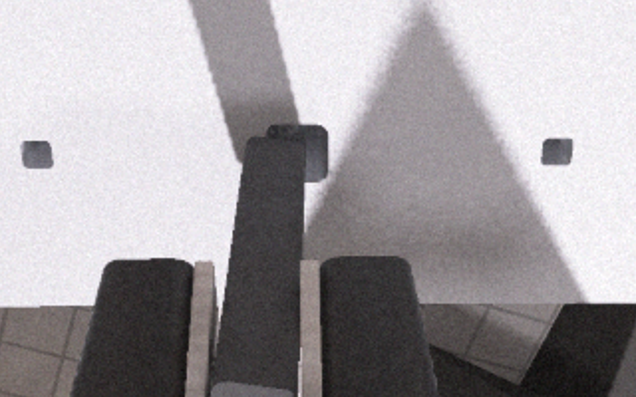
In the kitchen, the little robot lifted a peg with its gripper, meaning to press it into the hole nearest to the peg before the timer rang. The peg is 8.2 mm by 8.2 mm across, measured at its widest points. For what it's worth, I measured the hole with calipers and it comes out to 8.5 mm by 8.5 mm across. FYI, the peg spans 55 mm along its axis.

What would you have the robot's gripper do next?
Twist the peg 10° counterclockwise, as seen from its tail end. Shift the peg 3 mm right and 1 mm closer to the camera. Then guide it straight in.
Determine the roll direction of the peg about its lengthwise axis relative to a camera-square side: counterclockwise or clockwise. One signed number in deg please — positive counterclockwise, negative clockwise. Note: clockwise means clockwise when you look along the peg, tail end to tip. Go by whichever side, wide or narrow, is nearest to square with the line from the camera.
-4
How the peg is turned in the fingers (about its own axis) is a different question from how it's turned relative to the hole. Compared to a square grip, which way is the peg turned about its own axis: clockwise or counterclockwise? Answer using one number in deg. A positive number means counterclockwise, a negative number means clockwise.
-10
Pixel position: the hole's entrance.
(297,153)
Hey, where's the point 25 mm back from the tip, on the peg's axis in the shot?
(264,260)
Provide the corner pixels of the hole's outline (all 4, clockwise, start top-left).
(265,125), (328,124), (328,181), (266,181)
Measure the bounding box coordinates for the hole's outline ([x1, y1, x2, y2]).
[265, 124, 328, 181]
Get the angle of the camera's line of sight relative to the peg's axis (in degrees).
26
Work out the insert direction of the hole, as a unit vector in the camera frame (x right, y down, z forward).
[-0.01, -0.55, 0.84]
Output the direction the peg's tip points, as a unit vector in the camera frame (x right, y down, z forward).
[0.01, -0.53, 0.85]
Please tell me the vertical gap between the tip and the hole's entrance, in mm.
2
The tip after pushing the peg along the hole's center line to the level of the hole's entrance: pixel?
(273,160)
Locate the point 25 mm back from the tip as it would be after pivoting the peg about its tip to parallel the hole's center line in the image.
(267,264)
